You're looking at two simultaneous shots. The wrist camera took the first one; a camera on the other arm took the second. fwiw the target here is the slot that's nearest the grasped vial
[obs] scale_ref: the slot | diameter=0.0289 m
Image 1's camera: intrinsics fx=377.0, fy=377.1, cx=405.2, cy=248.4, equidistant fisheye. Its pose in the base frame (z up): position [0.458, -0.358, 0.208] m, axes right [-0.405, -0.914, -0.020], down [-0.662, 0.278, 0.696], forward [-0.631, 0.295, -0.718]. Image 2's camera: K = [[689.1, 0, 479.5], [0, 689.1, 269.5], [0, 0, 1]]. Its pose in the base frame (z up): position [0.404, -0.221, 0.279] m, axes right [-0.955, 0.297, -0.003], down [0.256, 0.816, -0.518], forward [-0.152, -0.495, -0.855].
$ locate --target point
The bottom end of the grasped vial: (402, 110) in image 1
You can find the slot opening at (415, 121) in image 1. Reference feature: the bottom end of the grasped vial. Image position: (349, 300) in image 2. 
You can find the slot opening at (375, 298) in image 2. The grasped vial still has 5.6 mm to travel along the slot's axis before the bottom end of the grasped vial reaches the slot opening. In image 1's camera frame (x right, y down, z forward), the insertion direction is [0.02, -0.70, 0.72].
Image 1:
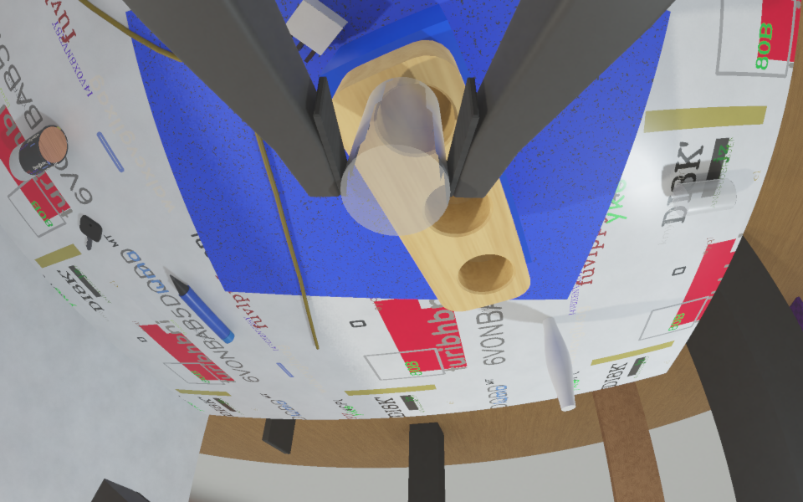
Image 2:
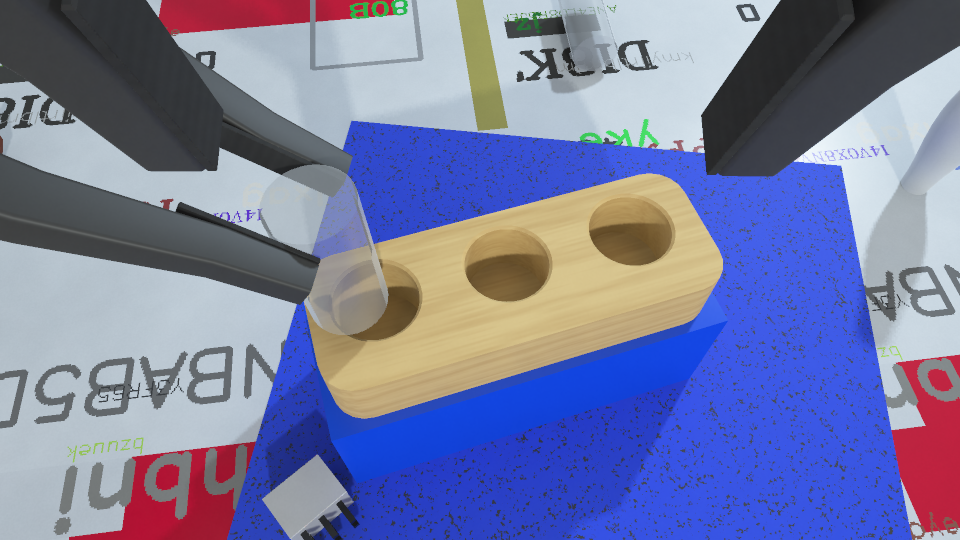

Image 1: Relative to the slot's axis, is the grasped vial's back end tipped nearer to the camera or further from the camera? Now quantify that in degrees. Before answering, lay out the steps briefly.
Leading end at (402, 110)
50 mm back along its center line: (395, 188)
If it were straight, that would be at (397, 194)
The difference has a component of 5.6 px nearer to the camera
At about 3.48 px/mm, that's 5.6 / 3.48 = 1.6 mm
Its back end leans asin(1.6 / 50) = 2° that way, so its leading end points further from the camera
=> Nearer, 2°
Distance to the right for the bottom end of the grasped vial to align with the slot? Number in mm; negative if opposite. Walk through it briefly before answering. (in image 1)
Leading end at (402, 110), slot at (415, 121)
Gap along the axis ≈ 5.6 mm
Pushed straight in, it lands at (403, 104)
Its miss has a component of 13.1 px to the left
Scale that way ≈ 2.77 px/mm
Offset = 13.1 / 2.77 = 4.7 mm
=> +4.7
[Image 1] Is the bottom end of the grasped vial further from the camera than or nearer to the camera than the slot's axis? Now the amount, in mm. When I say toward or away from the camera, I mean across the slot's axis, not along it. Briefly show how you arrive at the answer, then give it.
Image 1: leading end at (402, 110), slot at (415, 121)
Image 2: leading end at (349, 300), slot at (375, 298)
Let g be the gap along the axis, d the offset away from image 1's camera, and s the offset to the right in image 1
s ≈ -4.7 mm
In image 1 it looks -3.8 mm out along the axis: 0.42 g + 0.91 d + 0.04 s = -3.8
In image 2 it looks 1.6 mm out along the axis: 0.5 g - 0.37 d + 0.78 s = 1.6
Solving: g = 5.7 mm, d = -6.6 mm
=> Nearer, 6.6 mm
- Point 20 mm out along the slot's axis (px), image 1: (416, 147)
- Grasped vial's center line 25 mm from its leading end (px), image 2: (332, 259)
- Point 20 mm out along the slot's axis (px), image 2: (366, 267)
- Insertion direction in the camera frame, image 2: [0.00, 0.52, 0.86]
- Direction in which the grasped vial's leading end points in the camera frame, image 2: [0.04, 0.51, 0.86]
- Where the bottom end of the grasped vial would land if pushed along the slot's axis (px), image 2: (352, 309)
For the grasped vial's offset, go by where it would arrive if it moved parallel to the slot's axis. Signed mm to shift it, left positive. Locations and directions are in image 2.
-8.1 mm
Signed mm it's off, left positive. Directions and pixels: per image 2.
8.1 mm
